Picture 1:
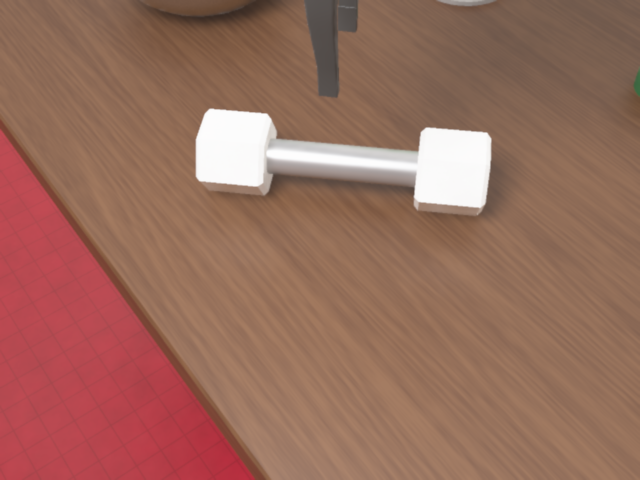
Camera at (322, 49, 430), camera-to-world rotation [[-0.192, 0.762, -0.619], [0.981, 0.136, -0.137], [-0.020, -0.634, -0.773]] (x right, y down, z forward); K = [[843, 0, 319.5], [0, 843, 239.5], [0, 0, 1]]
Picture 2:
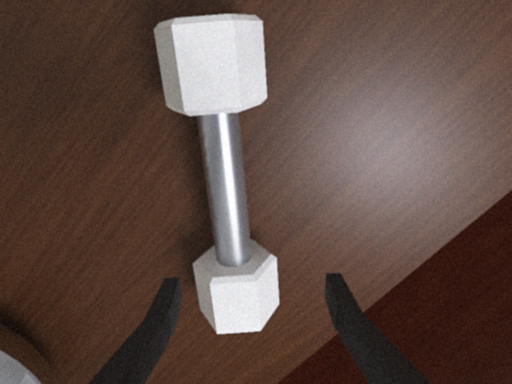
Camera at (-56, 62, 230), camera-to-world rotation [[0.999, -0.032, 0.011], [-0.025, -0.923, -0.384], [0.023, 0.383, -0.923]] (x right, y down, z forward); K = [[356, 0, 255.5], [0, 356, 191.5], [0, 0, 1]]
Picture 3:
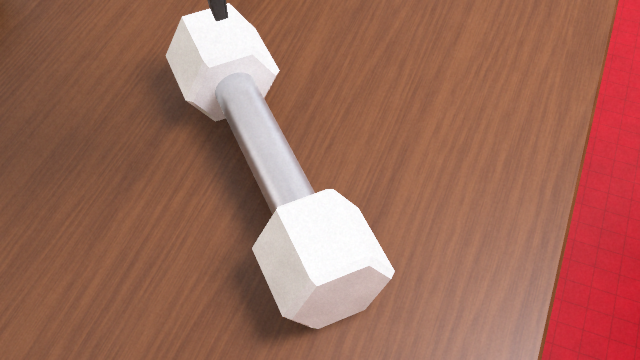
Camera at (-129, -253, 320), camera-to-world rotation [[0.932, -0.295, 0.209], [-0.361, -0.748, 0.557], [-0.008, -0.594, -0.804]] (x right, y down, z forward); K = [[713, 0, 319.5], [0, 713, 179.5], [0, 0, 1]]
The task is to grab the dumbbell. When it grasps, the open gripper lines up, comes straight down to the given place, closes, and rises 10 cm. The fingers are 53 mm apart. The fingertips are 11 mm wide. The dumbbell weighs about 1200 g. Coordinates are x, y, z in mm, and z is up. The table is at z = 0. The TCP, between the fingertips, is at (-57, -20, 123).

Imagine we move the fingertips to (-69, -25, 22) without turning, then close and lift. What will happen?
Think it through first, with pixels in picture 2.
Open fingertips: (188, 194) and (272, 192)
Their height above the table: 22 mm
Way in: clear.
The fingers overlap it by 14 mm from their tips.
Width at the pads: 24 mm
Once gripped, the pads press on it head-on.
Weight: about 1200 g
Center of mass: (226, 188), 5 mm horizontally from the middle of where it's gripped
The pads can hold that.
Answer: It's held firmly, and lifts cleanly.

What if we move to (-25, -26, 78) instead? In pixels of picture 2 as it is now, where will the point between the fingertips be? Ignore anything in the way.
(316, 236)

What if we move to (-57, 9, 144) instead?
(251, 251)

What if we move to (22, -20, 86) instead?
(420, 231)
